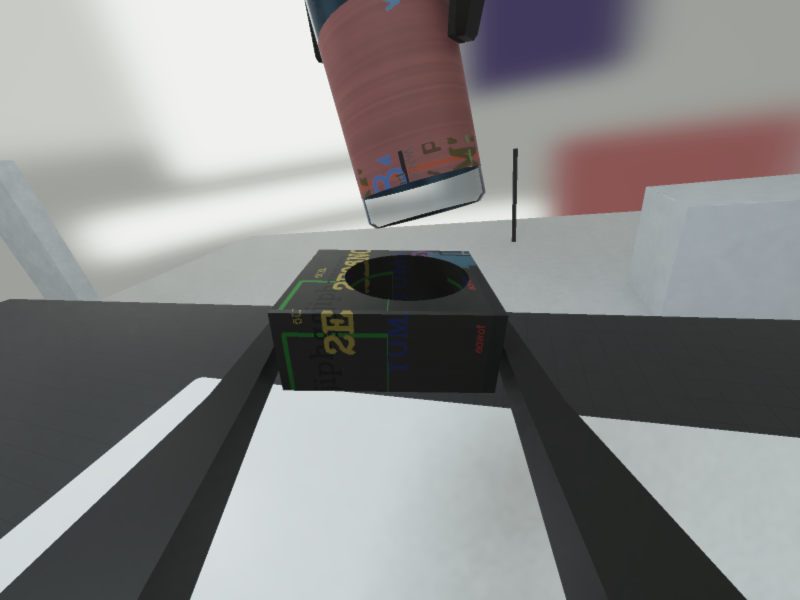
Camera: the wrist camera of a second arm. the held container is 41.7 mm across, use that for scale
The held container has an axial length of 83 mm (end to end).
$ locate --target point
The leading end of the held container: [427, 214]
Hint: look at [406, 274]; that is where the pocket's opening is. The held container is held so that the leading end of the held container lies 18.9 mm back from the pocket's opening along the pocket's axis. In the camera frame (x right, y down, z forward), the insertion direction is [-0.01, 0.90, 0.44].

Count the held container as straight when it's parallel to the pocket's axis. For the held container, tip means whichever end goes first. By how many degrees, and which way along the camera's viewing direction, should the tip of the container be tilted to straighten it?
9.1° away from the camera
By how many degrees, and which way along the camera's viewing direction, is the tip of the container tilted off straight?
9.1° toward the camera
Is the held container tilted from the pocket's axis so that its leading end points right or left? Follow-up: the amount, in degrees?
15.8° right
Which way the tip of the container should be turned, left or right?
It should be turned to the left.
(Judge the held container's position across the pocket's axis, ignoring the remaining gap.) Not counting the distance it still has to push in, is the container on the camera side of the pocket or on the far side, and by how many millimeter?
On the far side, 10 mm.
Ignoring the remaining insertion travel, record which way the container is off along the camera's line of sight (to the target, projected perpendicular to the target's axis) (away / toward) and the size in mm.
Away, 10 mm
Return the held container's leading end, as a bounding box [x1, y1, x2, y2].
[376, 200, 480, 228]
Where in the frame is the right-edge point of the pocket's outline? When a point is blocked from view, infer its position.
[468, 275]
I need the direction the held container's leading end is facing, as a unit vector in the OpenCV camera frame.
[0.26, 0.93, 0.26]
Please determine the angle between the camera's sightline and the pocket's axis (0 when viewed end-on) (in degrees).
68.8
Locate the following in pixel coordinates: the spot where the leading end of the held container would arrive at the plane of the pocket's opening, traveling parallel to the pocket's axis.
[424, 264]
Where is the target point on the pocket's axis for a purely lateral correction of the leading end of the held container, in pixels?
[407, 220]
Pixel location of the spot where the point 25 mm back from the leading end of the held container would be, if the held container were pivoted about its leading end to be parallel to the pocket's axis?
[430, 135]
